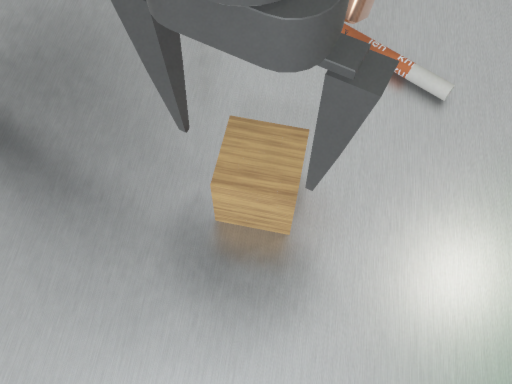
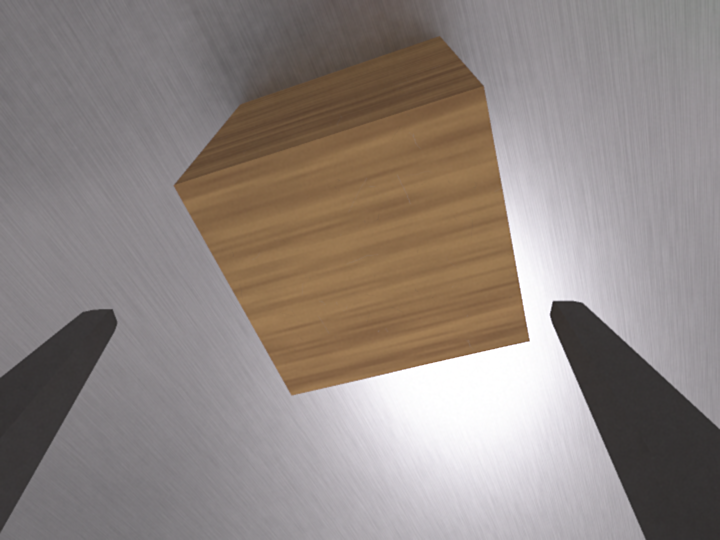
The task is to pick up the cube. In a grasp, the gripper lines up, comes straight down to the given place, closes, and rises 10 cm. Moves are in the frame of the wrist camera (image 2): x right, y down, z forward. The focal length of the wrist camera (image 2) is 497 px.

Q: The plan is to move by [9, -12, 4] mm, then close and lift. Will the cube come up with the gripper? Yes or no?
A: Yes

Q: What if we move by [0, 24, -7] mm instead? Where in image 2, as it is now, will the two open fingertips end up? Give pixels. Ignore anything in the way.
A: [98, 436] and [564, 430]
